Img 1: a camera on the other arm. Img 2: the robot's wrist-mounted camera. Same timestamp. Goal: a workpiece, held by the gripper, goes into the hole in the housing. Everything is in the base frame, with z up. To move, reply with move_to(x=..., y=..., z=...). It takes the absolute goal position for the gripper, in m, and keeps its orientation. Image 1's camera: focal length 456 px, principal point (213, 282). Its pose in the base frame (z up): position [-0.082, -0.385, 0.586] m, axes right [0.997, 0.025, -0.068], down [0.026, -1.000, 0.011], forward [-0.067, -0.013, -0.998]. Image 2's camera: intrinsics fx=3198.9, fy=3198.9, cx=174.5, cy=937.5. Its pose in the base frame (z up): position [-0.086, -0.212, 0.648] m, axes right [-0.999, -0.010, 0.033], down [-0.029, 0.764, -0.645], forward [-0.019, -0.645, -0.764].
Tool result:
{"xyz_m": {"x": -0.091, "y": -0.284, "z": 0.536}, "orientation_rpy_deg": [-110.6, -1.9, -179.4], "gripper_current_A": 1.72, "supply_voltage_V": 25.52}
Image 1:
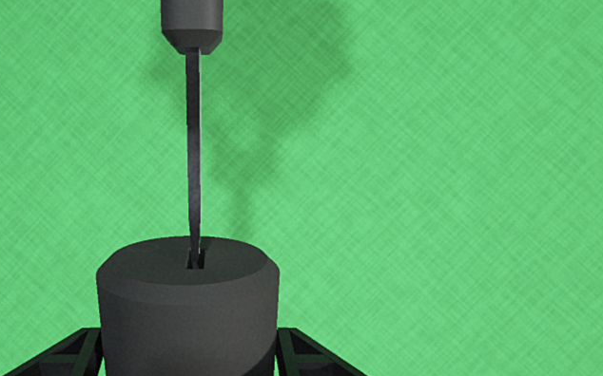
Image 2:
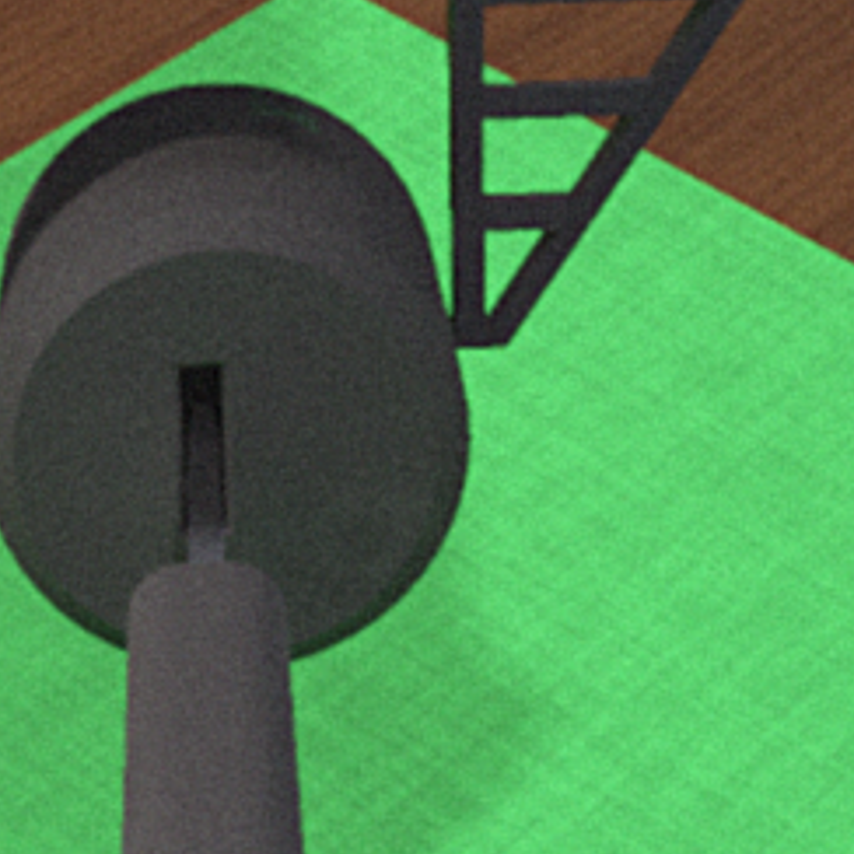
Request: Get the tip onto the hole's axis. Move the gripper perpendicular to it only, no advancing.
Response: move_to(x=-0.091, y=-0.285, z=0.537)
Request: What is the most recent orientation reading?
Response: [-110.6, -1.9, -179.4]
